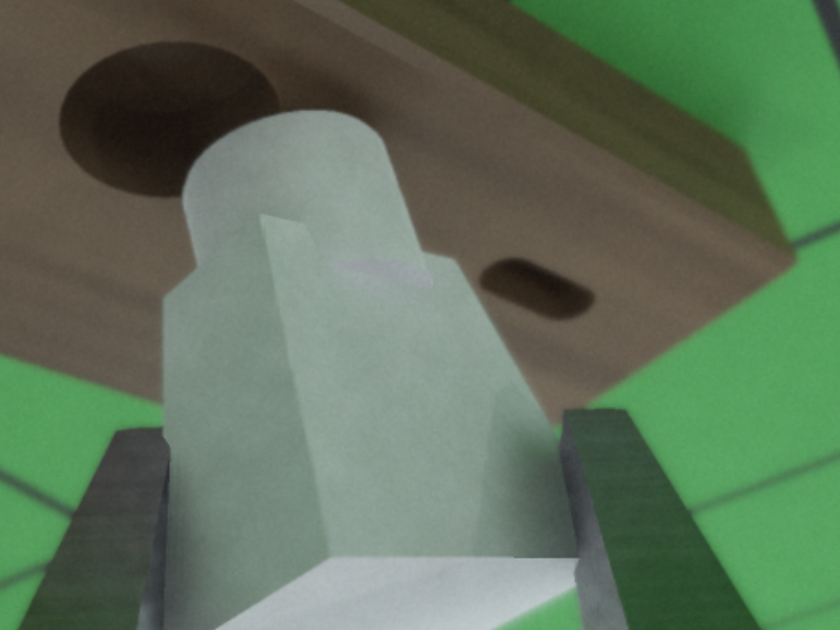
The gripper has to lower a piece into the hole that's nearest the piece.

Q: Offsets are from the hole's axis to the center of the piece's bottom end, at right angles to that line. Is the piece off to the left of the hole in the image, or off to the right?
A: It's off to the right.
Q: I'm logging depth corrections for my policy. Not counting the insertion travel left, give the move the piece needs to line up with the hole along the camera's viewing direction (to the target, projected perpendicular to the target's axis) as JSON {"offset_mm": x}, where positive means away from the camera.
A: {"offset_mm": -4.1}
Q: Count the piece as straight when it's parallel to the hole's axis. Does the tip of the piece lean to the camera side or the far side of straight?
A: It leans to the camera side, by 9°.
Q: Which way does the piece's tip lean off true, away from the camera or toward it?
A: Toward
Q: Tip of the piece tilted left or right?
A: Left
